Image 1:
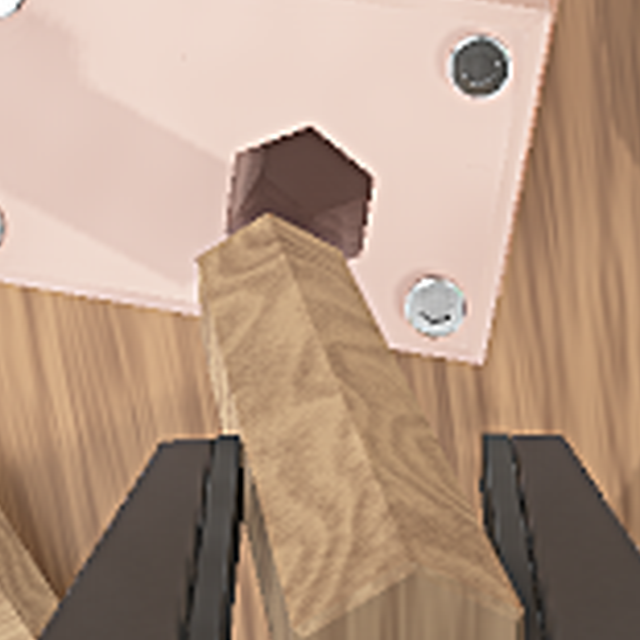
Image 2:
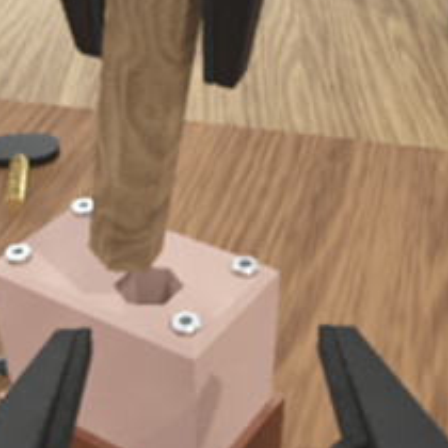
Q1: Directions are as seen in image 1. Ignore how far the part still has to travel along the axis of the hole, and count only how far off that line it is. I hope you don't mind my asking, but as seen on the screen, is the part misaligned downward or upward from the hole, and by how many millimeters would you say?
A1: Downward, 5.3 mm
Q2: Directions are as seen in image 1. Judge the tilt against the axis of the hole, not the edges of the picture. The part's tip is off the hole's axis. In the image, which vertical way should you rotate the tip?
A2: Down
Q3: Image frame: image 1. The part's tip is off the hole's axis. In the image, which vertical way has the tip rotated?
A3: Up
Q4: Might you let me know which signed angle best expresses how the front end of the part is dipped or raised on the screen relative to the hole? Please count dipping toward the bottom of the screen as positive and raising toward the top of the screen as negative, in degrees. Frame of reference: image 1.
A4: -3°
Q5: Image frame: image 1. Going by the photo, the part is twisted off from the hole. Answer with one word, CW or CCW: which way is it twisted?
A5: CCW
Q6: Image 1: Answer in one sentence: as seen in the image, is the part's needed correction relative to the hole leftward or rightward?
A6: Its needed correction is rightward.
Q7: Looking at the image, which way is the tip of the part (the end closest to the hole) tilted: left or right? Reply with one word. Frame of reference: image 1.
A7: left
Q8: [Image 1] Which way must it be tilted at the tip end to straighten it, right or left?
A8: right
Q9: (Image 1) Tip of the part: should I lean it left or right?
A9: Right.
